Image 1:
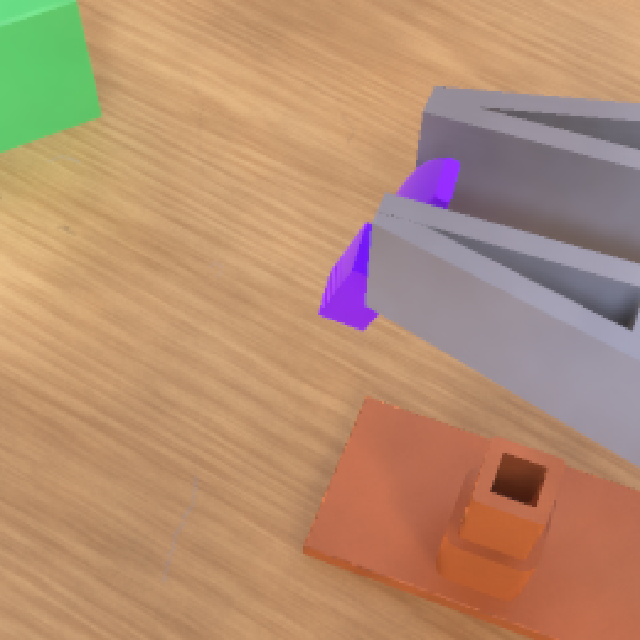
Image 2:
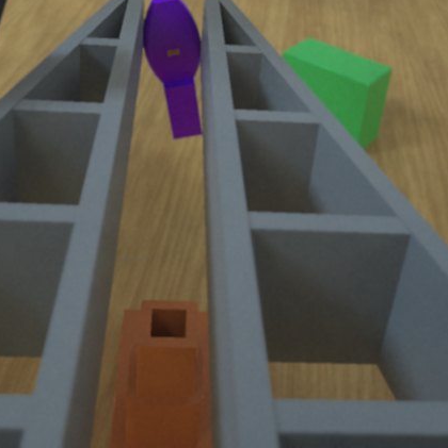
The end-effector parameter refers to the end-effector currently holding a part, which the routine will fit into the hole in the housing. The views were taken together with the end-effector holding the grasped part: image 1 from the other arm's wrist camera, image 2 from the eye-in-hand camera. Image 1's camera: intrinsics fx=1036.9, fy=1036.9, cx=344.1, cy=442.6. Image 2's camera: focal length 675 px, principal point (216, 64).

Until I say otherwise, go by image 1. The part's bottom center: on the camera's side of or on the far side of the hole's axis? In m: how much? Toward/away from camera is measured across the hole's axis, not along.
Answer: Far side, 0.0049 m
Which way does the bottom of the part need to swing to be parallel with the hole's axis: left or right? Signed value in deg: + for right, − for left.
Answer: +16
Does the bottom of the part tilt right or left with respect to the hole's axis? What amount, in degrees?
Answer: Left, 16°
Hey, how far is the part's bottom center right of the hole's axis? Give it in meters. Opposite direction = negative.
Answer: -0.0306
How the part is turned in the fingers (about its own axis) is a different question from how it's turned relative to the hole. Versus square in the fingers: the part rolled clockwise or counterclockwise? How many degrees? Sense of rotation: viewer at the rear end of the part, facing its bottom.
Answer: Counterclockwise, 9°
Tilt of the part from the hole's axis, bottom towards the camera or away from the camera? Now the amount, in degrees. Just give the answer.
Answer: Away, 11°
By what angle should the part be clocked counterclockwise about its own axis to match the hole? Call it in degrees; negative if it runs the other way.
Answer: -7
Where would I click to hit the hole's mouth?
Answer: (519, 479)
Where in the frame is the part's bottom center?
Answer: (346, 301)
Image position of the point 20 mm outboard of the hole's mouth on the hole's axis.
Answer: (547, 418)
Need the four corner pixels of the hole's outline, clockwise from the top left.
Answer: (503, 452), (548, 467), (535, 507), (489, 491)
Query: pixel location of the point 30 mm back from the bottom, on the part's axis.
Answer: (421, 211)
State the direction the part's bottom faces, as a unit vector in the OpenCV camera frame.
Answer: [-0.27, 0.20, 0.94]
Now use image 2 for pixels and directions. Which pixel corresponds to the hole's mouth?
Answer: (168, 322)
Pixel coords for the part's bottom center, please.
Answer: (186, 126)
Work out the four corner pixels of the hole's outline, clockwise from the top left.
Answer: (152, 308), (186, 309), (186, 337), (150, 337)
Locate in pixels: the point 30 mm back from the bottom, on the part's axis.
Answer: (169, 29)
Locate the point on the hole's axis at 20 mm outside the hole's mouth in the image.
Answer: (173, 249)
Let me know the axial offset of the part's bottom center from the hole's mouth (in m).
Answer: 0.0286 m
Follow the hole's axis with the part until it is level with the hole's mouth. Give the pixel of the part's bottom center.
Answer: (179, 223)
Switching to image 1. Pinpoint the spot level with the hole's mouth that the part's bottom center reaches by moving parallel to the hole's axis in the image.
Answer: (337, 404)
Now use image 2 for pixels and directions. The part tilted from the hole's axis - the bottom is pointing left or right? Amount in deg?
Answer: Right, 9°
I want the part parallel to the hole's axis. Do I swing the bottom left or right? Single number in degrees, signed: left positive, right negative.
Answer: +9
